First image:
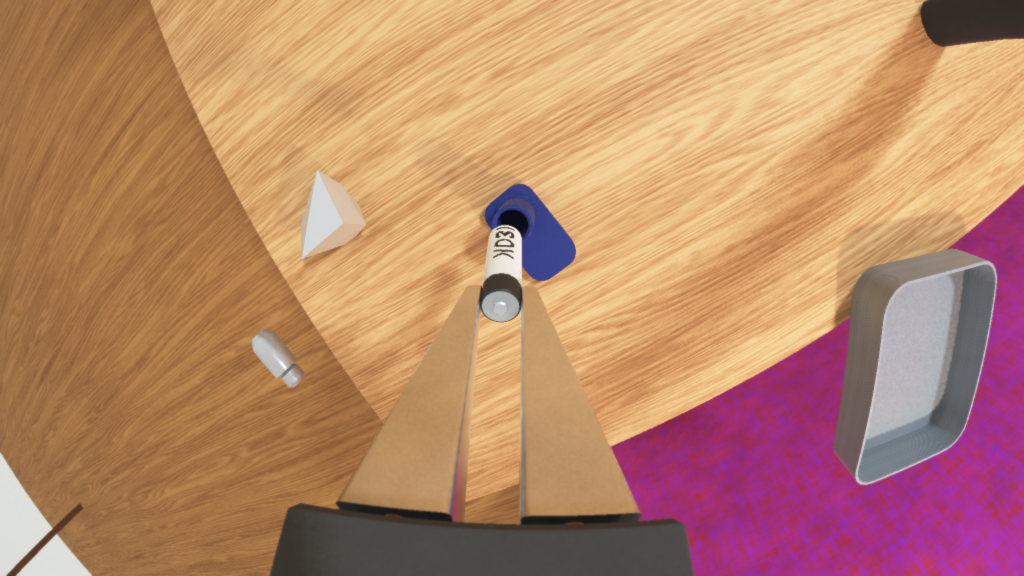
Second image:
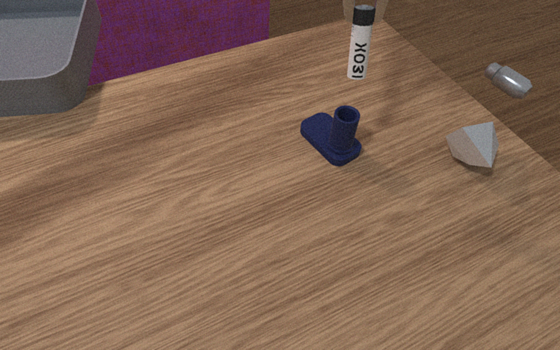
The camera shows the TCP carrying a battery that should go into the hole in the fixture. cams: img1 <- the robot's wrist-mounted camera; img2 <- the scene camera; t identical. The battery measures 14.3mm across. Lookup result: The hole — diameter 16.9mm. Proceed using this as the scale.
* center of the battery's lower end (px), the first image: (505, 239)
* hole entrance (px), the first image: (512, 225)
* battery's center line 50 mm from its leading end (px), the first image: (500, 306)
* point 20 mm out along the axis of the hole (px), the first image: (508, 232)
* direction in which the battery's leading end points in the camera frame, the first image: [0.02, -0.55, 0.83]
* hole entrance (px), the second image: (347, 113)
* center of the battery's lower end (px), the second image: (356, 76)
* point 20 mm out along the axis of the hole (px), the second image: (351, 95)
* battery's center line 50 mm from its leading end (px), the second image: (364, 7)
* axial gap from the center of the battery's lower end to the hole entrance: 39 mm
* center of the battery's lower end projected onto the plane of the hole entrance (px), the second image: (347, 114)
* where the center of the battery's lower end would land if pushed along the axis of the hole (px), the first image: (512, 225)

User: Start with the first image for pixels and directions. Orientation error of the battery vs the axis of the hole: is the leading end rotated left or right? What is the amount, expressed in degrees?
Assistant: left, 3.3°

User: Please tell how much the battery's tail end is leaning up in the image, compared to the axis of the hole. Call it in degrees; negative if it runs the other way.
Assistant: -16.4

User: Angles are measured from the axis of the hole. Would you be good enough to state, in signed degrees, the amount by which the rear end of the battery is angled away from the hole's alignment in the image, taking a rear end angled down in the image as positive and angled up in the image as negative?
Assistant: +16.4°

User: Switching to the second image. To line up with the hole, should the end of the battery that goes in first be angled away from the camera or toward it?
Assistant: away

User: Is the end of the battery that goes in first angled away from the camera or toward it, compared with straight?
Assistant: toward
